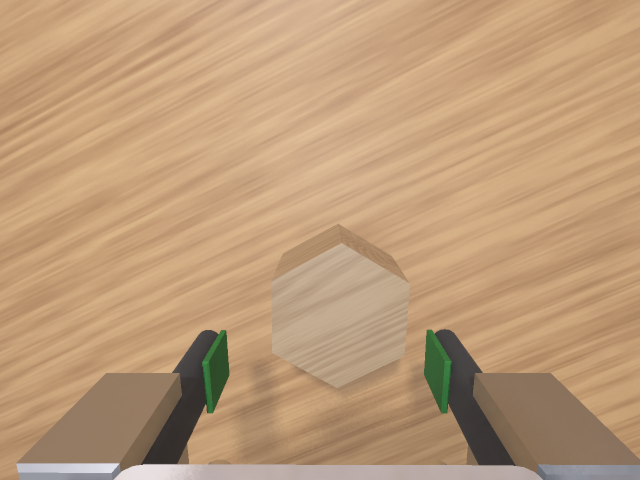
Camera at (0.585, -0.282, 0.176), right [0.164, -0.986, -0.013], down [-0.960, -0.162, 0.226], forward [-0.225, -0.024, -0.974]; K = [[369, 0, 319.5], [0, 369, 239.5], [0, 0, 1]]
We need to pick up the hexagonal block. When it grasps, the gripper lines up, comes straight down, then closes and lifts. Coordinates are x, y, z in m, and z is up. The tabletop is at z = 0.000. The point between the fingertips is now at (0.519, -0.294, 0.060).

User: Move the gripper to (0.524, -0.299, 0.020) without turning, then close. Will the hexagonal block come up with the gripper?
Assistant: Yes.

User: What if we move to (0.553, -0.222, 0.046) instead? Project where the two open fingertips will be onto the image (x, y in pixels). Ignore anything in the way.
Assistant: (50, 217) and (238, 216)

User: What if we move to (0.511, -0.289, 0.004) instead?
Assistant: (247, 305) and (383, 305)

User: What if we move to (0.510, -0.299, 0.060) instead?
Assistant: (239, 378) and (432, 378)

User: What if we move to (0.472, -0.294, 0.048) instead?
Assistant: (223, 438) and (390, 439)

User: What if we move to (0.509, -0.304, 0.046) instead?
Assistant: (261, 360) and (435, 359)

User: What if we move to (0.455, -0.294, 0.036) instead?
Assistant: (226, 450) and (378, 451)
